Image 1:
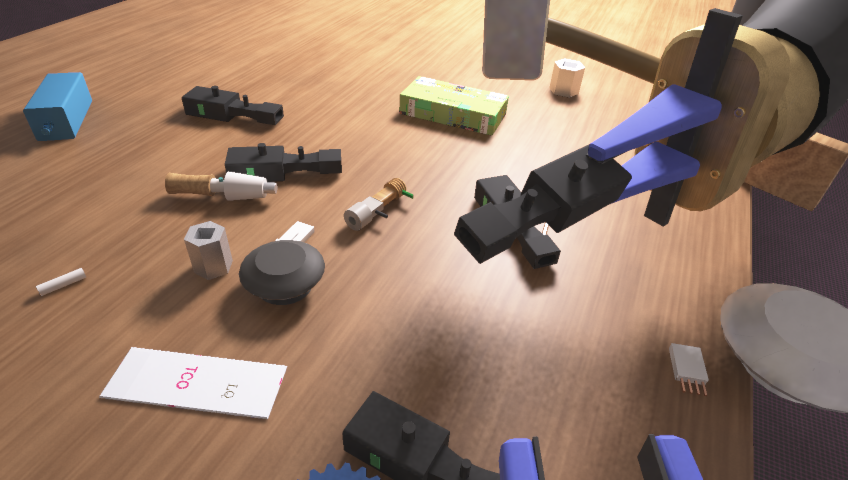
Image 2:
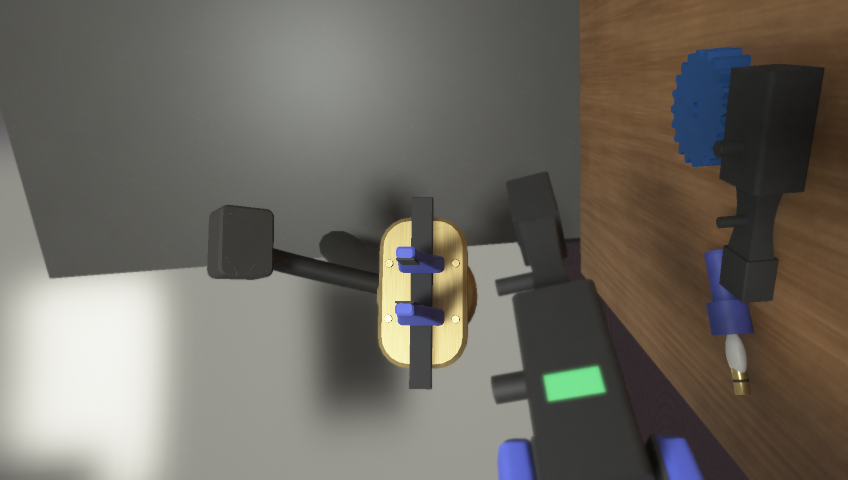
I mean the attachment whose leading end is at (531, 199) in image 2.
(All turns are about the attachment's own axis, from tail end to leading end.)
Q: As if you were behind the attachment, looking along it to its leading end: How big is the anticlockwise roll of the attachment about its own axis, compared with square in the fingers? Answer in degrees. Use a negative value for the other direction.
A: +16
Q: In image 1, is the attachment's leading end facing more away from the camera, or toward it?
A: toward
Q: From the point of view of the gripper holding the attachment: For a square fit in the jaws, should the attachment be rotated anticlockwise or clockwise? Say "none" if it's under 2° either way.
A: clockwise
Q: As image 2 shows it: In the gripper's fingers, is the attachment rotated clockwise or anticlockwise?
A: anticlockwise
